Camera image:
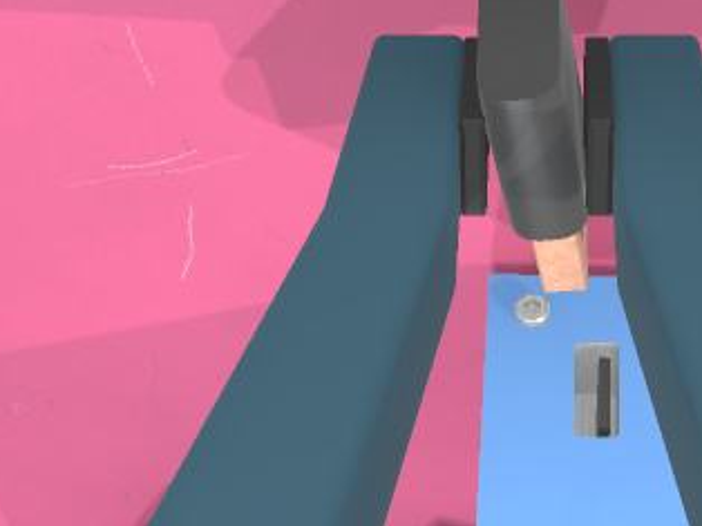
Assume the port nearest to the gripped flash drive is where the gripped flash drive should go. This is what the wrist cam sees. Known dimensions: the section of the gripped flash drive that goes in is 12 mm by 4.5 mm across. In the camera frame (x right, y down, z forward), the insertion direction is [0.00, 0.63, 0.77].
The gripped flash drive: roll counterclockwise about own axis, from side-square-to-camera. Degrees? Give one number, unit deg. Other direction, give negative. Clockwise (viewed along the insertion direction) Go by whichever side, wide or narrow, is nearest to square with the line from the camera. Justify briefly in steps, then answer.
Across its tip, its midline runs from (543, 244) to (587, 241)
Square to the camera, that would run from (543, 247) to (586, 238)
So it's rolled about 10° clockwise
Answer: -10
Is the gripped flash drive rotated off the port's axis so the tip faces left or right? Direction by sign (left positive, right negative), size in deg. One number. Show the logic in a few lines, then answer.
Tip at (565, 242)
30 mm back along its center line: (522, 48)
If it were straight, that would be at (569, 46)
The difference has a component of 46.8 px left
At about 11.26 px/mm, that's 46.8 / 11.26 = 4.2 mm
Its rear end leans asin(4.2 / 30) = 8° that way, so its tip points right
Answer: -8
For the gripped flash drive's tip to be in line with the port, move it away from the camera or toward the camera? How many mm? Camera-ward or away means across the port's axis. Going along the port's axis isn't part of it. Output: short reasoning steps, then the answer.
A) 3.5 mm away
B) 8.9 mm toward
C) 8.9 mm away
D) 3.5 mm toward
Tip at (565, 242), port at (596, 388)
Gap along the axis ≈ 34.2 mm
Pushed straight in, it lands at (561, 413)
Its miss has a component of 26.2 px toward the camera
Scale that way ≈ 7.49 px/mm
Offset = 26.2 / 7.49 = 3.5 mm
Answer: A
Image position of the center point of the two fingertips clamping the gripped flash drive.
(536, 82)
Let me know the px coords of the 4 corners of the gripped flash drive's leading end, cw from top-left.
(543, 197), (586, 193), (588, 290), (543, 294)
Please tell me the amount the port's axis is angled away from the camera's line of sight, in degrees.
31
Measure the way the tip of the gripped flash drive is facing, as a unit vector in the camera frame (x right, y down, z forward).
[0.14, 0.63, 0.77]
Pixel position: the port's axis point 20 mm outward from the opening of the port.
(601, 293)
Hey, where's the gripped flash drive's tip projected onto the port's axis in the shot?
(605, 216)
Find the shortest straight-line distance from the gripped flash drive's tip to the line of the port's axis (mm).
5.3
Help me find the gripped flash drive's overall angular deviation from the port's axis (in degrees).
8
